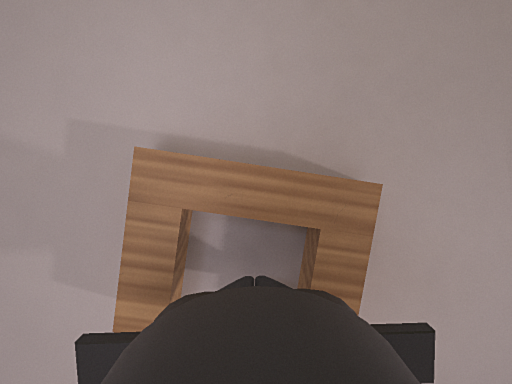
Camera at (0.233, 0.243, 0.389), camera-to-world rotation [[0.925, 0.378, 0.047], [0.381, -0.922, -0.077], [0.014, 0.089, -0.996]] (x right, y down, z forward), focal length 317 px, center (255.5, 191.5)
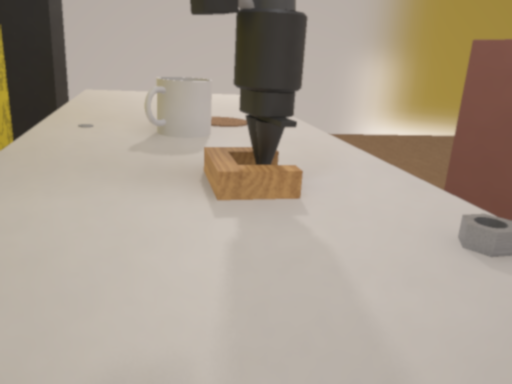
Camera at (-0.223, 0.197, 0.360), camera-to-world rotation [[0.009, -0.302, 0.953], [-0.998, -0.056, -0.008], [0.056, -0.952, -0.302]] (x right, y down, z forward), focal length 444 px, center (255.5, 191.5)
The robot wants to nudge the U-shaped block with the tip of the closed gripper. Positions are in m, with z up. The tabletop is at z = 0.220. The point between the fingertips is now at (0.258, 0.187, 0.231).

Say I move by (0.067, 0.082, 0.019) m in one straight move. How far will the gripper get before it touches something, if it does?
About 0.013 m

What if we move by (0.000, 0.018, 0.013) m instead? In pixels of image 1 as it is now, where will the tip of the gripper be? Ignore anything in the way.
(269, 258)
